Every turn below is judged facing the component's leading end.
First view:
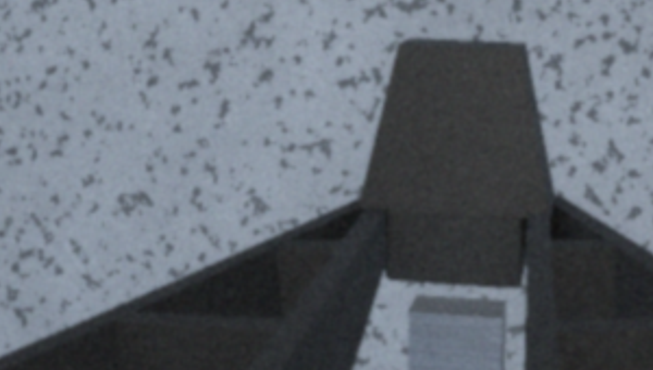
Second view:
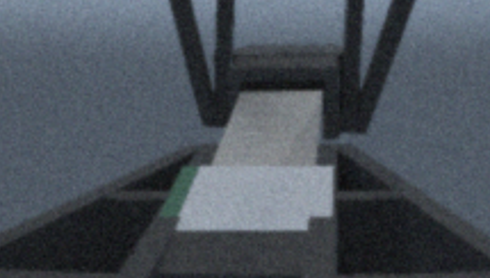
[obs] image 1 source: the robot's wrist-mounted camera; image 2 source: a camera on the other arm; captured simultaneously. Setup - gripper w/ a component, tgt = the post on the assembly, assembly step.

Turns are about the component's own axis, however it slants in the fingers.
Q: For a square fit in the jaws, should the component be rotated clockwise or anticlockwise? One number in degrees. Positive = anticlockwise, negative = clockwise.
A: -4
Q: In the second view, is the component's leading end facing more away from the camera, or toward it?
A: toward
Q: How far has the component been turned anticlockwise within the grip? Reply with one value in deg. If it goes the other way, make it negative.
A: 4
